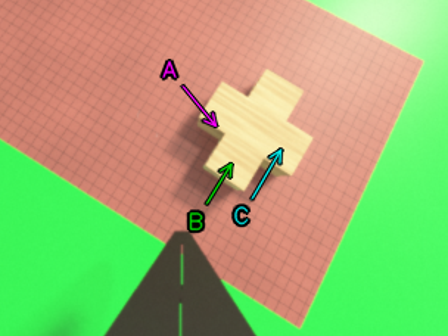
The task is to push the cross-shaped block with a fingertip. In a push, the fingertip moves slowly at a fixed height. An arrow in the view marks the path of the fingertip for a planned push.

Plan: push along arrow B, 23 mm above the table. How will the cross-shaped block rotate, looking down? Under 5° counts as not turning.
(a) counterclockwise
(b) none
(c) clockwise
b
